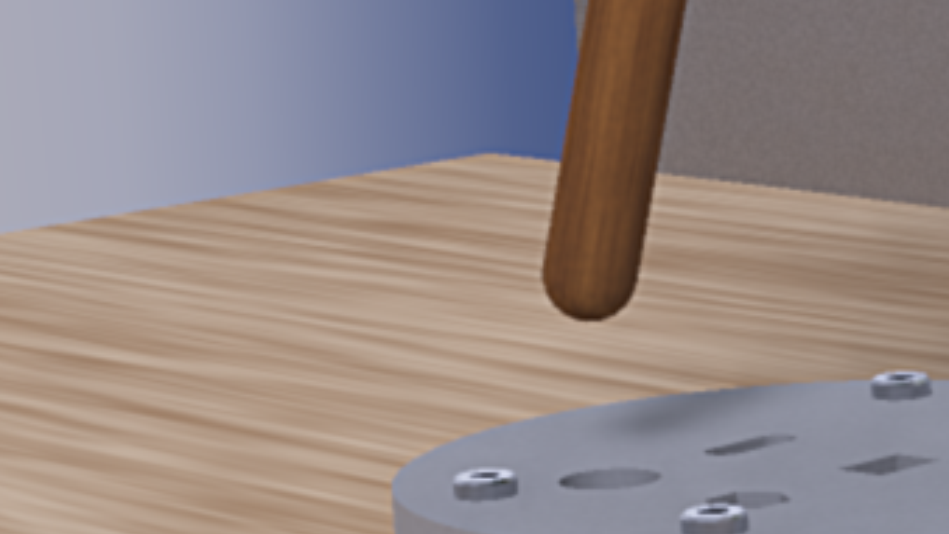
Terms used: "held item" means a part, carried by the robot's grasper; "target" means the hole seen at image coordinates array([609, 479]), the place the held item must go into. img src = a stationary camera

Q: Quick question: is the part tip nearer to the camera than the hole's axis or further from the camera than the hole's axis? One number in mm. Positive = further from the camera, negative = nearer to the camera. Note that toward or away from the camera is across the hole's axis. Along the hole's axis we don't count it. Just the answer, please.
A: 7.3
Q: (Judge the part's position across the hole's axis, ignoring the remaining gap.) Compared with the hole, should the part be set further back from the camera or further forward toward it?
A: Further forward
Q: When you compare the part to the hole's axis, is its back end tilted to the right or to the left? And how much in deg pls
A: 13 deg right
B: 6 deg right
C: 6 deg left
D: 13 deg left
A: A
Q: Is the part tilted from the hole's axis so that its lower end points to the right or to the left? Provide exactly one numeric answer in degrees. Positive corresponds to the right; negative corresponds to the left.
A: -13
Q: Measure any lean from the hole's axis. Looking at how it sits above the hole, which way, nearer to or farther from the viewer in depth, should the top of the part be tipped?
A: Away from the viewer
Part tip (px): x=582, y=319
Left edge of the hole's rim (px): x=558, y=482
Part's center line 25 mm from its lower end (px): x=630, y=40
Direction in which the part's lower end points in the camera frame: [-0.17, 0.95, 0.25]
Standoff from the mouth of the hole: 12.8 mm
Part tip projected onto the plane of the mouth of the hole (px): x=591, y=463
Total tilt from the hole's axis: 14 deg
